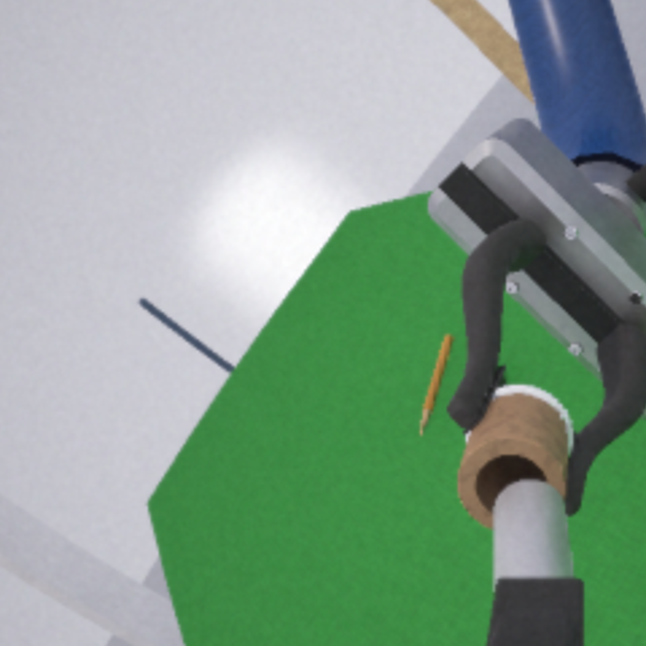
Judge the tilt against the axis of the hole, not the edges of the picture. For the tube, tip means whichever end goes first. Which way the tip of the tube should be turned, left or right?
It should be turned to the right.
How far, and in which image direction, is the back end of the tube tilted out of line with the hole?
5° to the right
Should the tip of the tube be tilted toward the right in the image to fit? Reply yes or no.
yes
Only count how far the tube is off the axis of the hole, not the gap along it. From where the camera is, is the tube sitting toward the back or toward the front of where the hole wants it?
back
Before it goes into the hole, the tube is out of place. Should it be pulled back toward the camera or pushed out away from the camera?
Pulled back
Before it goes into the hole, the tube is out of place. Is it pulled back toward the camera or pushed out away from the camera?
Pushed out
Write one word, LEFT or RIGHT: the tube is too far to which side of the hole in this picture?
RIGHT
